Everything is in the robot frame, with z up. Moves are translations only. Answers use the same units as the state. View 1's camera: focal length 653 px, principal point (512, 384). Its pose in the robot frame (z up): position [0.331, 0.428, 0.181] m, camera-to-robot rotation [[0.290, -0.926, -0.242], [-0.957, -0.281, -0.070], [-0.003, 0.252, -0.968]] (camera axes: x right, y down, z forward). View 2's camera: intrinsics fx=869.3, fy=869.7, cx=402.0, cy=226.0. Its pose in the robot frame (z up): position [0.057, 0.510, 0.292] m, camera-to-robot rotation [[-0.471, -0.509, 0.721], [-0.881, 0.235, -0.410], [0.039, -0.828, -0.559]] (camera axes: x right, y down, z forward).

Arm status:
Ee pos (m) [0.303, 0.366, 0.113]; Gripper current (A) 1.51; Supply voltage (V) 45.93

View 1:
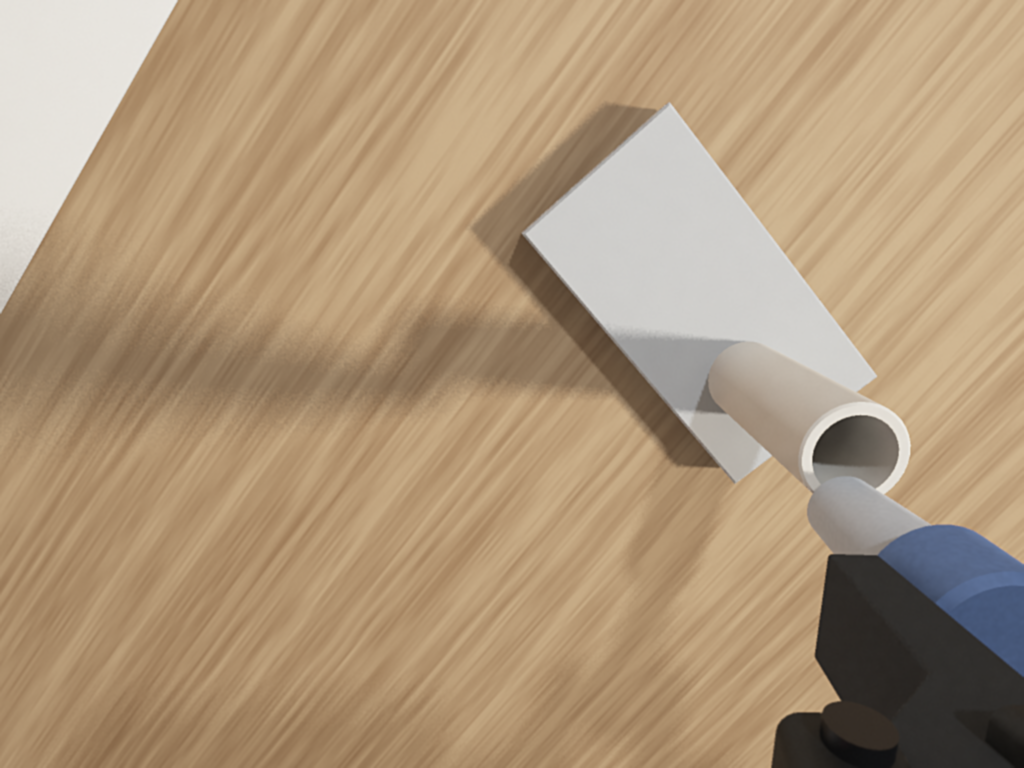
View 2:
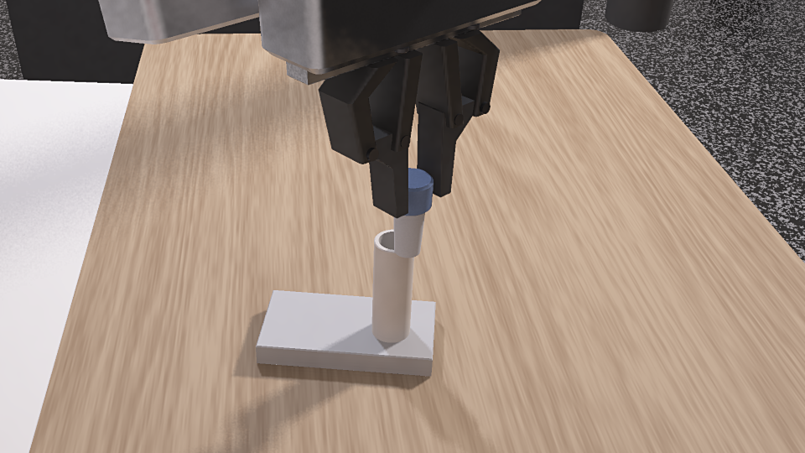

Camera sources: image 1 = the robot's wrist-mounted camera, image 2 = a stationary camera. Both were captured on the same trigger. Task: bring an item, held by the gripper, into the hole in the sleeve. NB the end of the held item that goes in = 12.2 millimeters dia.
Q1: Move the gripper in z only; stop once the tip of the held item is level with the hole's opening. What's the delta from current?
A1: [0.000, 0.000, 0.000]
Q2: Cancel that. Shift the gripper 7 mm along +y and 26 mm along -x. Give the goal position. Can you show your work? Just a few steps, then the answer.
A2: Now at [0.303, 0.366, 0.113]
Move by [-0.026, 0.007, 0.000]
x: 0.303 - 0.026 = 0.277
y: 0.366 + 0.007 = 0.373
z: 0.113 + 0.000 = 0.113
So: [0.277, 0.373, 0.113]
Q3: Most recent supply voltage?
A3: 45.93 V
